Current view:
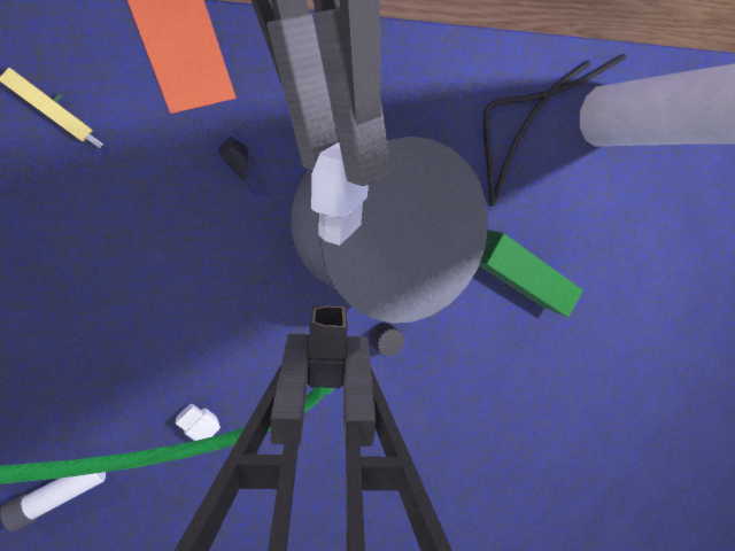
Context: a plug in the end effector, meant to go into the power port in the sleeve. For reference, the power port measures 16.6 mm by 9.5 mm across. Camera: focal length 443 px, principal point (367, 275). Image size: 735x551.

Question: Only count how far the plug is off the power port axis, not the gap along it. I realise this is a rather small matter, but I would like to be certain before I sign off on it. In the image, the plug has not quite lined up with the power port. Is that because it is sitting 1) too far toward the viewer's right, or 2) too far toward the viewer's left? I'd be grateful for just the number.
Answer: 1

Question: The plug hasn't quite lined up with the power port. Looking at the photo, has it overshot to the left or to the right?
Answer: It has overshot to the right.

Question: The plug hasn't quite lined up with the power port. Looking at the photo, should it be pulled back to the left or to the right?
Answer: It should be pulled back to the left.

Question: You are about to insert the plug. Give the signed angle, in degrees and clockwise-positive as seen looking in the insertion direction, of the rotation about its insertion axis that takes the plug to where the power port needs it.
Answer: -26°

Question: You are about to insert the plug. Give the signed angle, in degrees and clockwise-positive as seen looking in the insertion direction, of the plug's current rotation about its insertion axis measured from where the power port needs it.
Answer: +26°

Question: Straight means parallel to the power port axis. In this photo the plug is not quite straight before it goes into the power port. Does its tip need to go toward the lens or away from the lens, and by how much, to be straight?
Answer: Toward the lens, 17°
